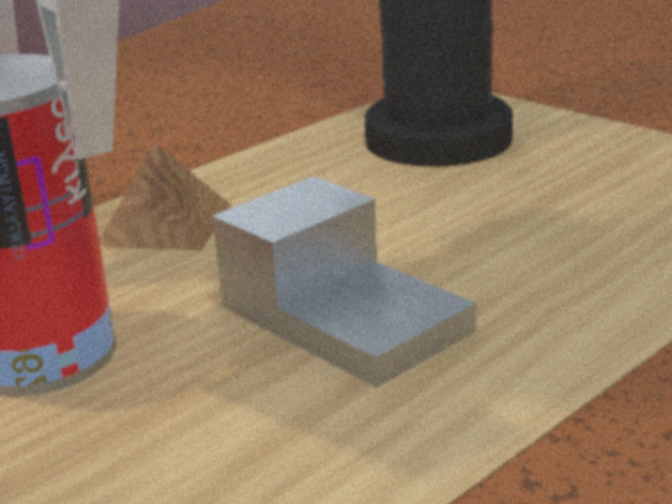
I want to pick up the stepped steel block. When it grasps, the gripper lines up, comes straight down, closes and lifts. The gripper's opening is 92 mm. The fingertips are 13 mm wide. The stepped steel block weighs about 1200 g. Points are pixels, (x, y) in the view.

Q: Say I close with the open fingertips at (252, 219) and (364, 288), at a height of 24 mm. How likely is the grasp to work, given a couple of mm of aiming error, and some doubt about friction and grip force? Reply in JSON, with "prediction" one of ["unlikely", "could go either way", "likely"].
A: {"prediction": "likely"}
